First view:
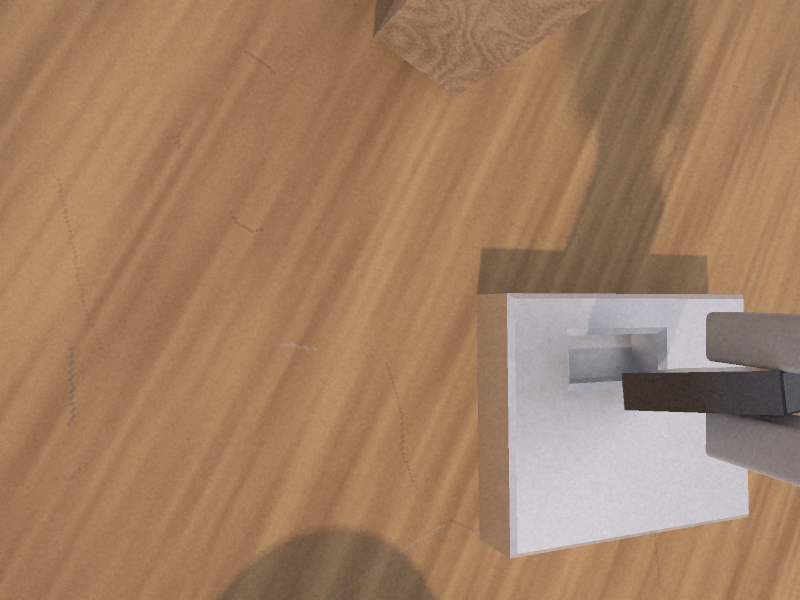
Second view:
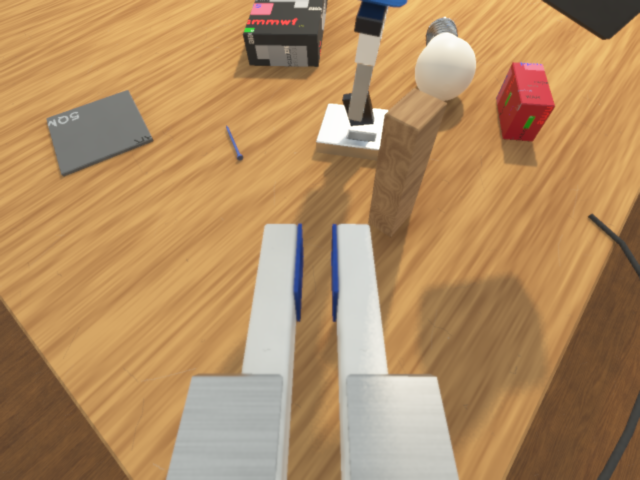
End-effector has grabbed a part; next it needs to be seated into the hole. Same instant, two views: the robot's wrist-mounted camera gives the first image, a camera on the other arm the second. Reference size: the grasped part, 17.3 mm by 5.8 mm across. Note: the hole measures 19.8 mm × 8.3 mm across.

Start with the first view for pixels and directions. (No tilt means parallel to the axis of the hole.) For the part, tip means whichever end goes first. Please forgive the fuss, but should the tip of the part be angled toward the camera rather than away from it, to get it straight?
No
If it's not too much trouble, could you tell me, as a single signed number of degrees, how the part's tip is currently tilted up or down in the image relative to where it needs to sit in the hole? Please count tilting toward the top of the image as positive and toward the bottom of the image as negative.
-6.6°
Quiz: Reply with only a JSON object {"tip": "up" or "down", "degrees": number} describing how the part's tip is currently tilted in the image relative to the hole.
{"tip": "down", "degrees": 6.6}
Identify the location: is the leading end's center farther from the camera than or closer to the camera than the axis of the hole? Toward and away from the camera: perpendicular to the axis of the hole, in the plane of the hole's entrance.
farther
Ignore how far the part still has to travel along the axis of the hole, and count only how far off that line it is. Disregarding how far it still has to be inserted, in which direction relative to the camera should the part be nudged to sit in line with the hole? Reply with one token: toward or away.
toward
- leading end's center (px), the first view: [652, 388]
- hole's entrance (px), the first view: [619, 358]
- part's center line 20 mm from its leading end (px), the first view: [778, 388]
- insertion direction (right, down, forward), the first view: [-0.39, 0.04, 0.92]
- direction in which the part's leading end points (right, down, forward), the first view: [-0.62, 0.11, 0.78]
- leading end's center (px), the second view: [362, 123]
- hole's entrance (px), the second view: [361, 135]
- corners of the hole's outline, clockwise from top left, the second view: [349, 130], [376, 133], [374, 141], [347, 137]
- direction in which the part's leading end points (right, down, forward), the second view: [0.30, 0.48, 0.82]
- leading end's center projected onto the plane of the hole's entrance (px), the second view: [362, 131]
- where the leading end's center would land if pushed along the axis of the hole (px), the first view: [621, 383]
